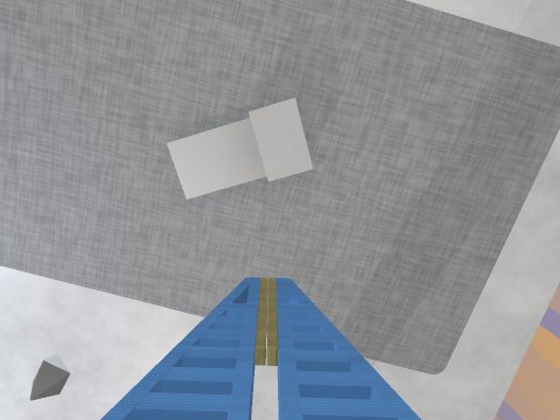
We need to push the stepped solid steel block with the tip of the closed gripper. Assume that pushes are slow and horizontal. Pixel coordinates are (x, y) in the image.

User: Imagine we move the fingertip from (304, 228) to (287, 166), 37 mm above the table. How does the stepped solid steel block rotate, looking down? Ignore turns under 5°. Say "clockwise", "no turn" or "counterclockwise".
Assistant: counterclockwise

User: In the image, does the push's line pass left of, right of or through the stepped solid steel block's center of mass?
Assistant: Right of it

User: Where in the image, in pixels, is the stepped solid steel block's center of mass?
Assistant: (259, 147)

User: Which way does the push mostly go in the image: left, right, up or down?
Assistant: up
